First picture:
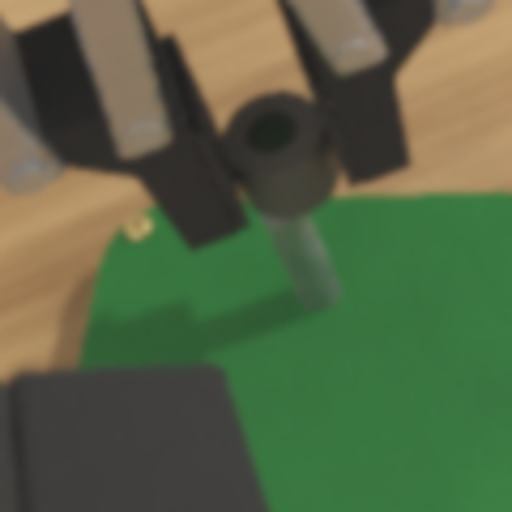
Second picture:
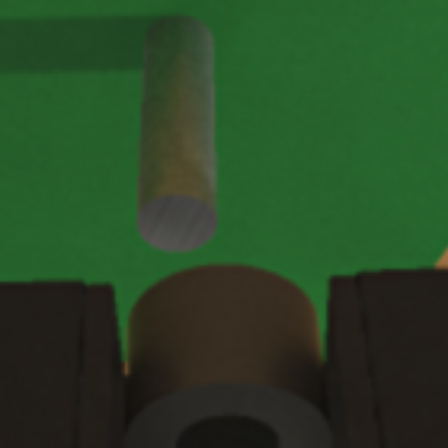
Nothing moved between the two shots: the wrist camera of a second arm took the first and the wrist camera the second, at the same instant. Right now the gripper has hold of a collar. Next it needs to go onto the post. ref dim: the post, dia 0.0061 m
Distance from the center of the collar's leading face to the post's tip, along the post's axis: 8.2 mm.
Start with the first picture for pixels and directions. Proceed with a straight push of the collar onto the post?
No. Move the collar 3 mm to the left and 3 mm further from the camera. Then guide it straight on.
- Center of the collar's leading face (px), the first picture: (291, 178)
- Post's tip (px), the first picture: (280, 206)
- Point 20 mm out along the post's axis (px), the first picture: (242, 122)
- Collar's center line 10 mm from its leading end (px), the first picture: (272, 134)
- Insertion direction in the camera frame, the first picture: [0.29, 0.59, 0.76]
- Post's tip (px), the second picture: (176, 223)
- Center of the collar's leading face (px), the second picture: (222, 326)
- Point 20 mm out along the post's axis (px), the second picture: (178, 442)
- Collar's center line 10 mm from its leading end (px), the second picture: (227, 438)
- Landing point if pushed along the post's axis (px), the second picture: (219, 245)
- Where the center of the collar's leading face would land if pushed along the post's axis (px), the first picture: (306, 211)

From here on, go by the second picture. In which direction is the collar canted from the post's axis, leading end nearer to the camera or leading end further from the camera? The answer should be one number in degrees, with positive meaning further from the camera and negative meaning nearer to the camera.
0
